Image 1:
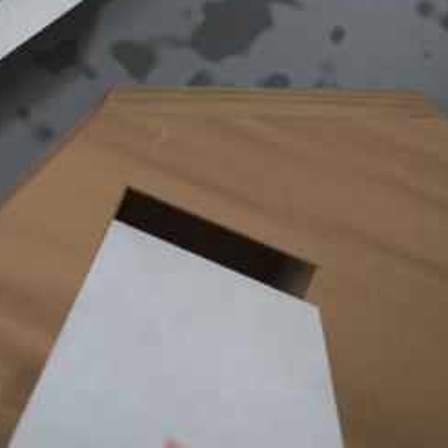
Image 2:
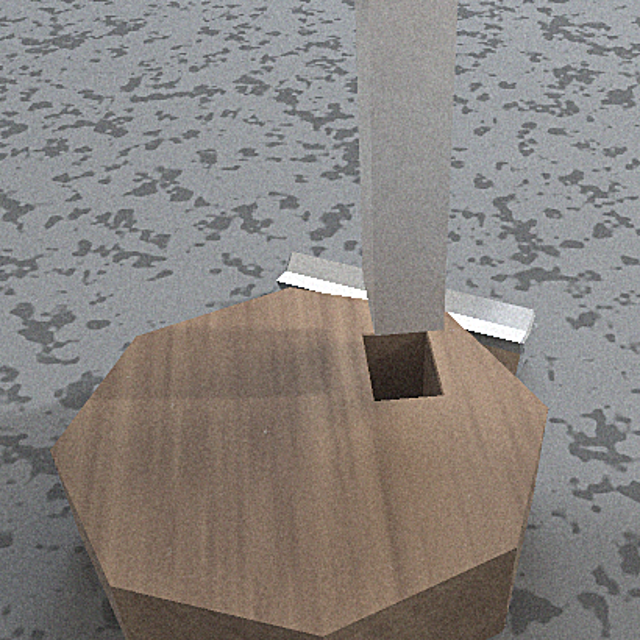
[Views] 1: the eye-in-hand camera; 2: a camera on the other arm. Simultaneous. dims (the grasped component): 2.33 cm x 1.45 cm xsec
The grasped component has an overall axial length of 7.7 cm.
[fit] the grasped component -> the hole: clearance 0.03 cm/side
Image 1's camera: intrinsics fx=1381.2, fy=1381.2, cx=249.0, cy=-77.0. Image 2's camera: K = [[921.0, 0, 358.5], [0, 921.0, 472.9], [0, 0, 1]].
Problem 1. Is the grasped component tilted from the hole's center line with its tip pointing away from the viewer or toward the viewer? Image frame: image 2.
Toward
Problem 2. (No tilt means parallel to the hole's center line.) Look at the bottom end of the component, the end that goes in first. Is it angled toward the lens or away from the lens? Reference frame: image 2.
toward
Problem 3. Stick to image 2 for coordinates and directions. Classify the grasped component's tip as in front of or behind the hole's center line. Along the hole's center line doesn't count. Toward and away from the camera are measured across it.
Behind
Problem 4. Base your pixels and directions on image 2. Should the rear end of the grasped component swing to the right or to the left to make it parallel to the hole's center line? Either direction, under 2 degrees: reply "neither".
neither
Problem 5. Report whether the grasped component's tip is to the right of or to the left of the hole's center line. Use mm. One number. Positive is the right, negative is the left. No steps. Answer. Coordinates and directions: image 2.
0
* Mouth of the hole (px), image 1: [196, 288]
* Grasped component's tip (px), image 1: [188, 327]
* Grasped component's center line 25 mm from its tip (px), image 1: [175, 412]
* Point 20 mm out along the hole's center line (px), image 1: [196, 342]
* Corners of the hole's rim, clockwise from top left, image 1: [127, 188], [317, 268], [265, 388], [75, 309]
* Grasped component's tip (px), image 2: [401, 302]
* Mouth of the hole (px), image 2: [400, 363]
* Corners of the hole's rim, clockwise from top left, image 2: [362, 334], [425, 329], [442, 394], [374, 400]
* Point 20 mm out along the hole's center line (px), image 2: [402, 290]
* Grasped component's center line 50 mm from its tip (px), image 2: [402, 66]
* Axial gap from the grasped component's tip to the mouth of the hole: 16 mm
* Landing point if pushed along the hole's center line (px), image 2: [400, 360]
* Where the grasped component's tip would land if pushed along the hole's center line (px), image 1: [189, 285]
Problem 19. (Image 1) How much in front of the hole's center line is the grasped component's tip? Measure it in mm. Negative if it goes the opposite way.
0
